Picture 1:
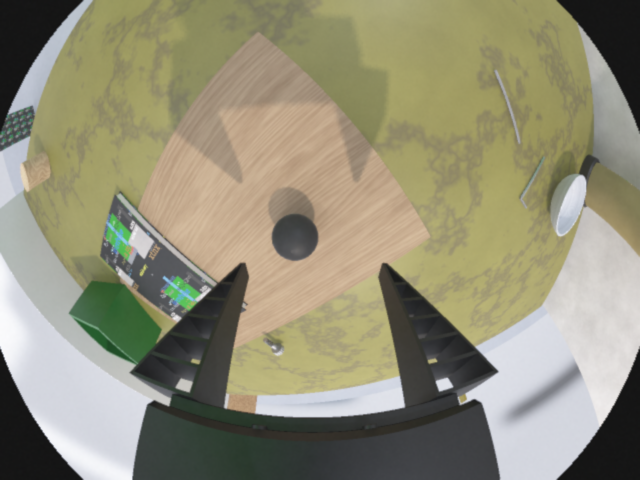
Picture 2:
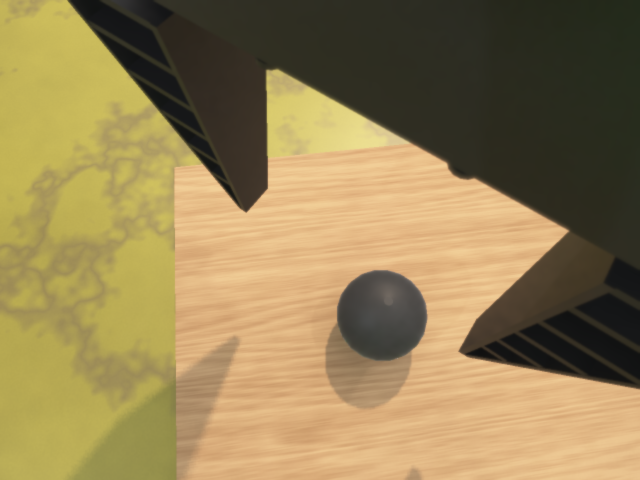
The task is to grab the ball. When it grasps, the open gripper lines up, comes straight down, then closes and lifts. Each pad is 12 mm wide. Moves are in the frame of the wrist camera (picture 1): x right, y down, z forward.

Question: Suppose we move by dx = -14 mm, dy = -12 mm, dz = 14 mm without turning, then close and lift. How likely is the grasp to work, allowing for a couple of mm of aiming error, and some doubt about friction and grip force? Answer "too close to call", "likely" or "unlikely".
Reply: unlikely

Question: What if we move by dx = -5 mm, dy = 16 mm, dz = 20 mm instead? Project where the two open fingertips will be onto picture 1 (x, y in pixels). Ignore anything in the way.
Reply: (250, 288) and (364, 288)

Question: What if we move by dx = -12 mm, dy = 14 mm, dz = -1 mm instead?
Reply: (230, 291) and (360, 293)

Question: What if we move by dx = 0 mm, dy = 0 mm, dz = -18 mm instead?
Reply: (236, 274) and (388, 274)

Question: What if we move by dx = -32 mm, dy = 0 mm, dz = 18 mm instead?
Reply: (216, 265) and (328, 267)

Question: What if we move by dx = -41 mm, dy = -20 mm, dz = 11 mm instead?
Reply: (200, 237) and (314, 238)

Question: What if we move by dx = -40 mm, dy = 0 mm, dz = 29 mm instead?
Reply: (213, 263) and (316, 265)

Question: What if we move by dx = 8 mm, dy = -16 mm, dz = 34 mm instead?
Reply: (271, 243) and (377, 243)

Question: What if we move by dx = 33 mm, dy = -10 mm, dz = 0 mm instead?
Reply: (300, 254) and (426, 253)
